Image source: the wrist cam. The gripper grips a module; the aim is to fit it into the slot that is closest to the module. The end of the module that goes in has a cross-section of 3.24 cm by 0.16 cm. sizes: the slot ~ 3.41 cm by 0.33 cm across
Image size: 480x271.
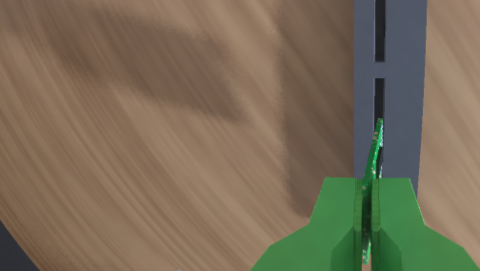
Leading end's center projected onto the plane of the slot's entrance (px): [378, 142]
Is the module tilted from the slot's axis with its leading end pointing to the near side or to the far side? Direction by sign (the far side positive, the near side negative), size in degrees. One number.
-6
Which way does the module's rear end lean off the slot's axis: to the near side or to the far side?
Far side
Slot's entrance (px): [378, 121]
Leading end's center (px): [379, 158]
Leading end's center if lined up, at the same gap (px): [379, 136]
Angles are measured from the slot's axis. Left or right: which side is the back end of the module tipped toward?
Left
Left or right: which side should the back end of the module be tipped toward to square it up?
Right
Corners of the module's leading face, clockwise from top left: [378, 118], [382, 118], [381, 192], [376, 192]
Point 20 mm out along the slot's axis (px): [380, 145]
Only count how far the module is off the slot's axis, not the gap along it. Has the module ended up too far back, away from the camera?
Yes
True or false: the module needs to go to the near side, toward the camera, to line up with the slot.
True
